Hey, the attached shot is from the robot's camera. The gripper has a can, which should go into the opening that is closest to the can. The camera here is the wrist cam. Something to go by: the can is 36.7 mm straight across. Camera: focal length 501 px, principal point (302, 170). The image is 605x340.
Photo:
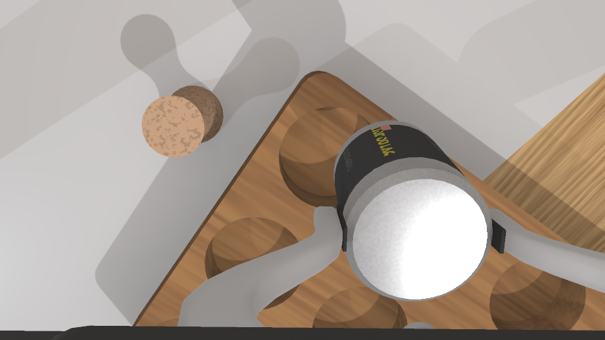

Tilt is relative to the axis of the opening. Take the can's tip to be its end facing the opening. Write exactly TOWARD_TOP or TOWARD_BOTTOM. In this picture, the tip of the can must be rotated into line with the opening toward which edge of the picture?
TOWARD_BOTTOM
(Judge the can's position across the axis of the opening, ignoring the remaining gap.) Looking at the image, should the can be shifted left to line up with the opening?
Yes
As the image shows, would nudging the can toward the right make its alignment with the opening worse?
Yes
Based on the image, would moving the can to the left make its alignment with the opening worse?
No
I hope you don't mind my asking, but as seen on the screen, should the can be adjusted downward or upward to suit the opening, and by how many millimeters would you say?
Downward, 0.8 mm
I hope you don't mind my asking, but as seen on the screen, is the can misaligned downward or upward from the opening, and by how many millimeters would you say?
Upward, 0.8 mm
